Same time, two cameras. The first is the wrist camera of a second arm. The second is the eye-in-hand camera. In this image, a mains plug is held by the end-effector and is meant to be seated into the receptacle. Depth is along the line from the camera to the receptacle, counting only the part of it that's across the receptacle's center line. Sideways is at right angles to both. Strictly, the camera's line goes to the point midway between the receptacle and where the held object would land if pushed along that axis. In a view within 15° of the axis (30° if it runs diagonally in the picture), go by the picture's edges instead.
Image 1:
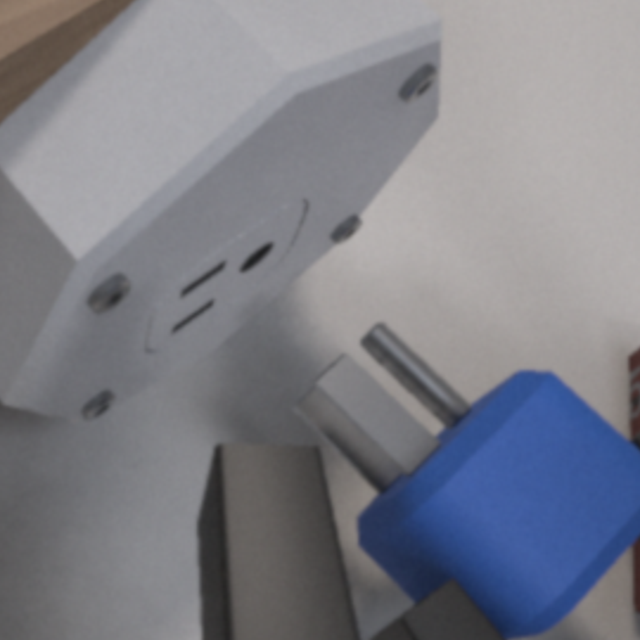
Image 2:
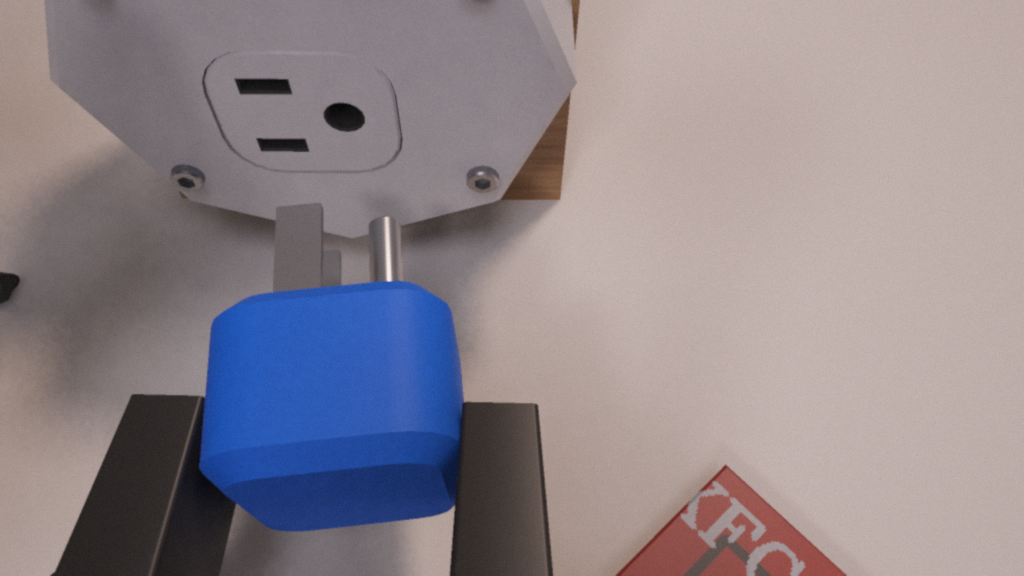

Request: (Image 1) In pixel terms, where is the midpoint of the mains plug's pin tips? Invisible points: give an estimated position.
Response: (341, 357)
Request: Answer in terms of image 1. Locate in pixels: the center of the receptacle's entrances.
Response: (225, 279)
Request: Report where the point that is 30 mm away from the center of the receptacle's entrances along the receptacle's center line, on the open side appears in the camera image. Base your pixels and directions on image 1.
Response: (369, 441)
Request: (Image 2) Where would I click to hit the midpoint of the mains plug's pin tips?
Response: (345, 227)
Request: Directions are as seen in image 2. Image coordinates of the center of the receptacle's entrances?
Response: (306, 117)
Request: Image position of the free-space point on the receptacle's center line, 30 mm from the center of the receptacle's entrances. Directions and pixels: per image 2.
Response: (277, 277)
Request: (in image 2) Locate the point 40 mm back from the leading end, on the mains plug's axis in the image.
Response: (347, 494)
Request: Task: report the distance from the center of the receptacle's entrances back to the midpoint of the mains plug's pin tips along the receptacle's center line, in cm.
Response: 1.81 cm
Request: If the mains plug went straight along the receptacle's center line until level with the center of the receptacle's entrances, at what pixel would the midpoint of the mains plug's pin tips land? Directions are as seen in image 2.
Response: (357, 136)
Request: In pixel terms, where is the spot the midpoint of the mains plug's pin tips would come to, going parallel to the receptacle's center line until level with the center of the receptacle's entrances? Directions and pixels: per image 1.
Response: (258, 265)
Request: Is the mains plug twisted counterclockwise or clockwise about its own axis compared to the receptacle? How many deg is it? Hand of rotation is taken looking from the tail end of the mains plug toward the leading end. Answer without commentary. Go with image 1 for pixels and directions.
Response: Counterclockwise, 2°
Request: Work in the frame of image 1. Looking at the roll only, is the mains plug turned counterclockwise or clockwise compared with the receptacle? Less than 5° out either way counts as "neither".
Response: neither
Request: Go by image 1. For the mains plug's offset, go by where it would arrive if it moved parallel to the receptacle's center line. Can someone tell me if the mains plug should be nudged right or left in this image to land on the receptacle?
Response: It should be nudged left.
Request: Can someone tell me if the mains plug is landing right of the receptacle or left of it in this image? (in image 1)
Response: It's landing right of it.
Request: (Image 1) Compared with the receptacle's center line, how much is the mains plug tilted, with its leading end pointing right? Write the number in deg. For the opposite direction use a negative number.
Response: -4
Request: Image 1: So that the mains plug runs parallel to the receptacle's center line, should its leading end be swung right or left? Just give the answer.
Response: Right
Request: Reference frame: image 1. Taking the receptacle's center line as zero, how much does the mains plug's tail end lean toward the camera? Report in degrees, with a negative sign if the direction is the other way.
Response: -6
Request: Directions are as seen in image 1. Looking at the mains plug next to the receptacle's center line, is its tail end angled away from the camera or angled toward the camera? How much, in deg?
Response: Away, 6°
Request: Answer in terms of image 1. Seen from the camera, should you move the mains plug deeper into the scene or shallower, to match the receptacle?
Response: Shallower
